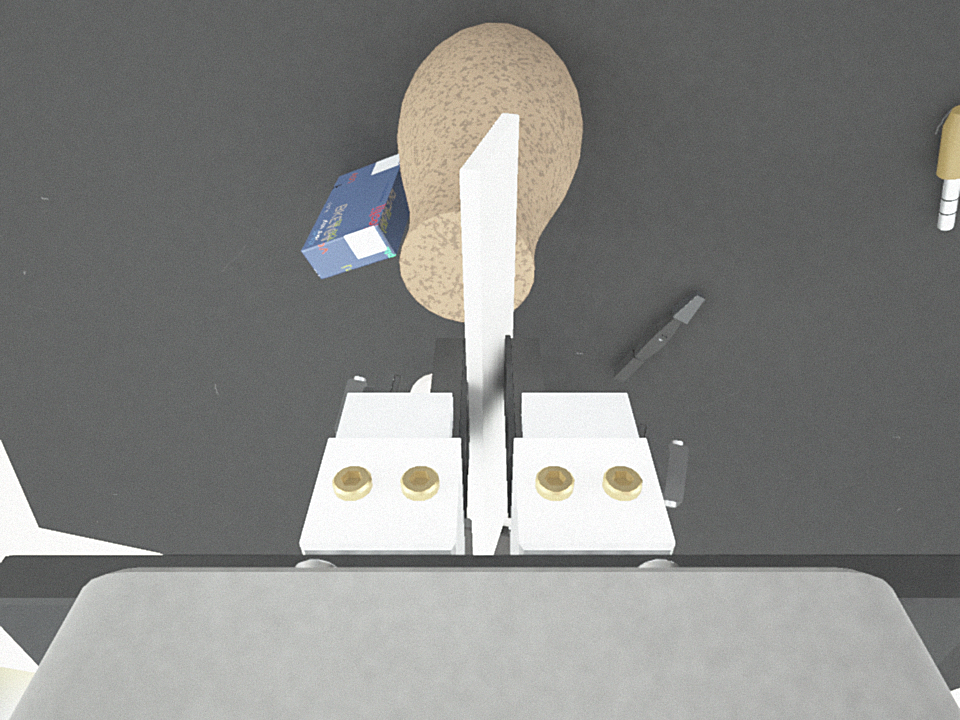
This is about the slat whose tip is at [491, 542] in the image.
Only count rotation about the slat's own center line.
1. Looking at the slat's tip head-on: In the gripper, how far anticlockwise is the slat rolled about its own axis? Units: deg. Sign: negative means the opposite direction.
16
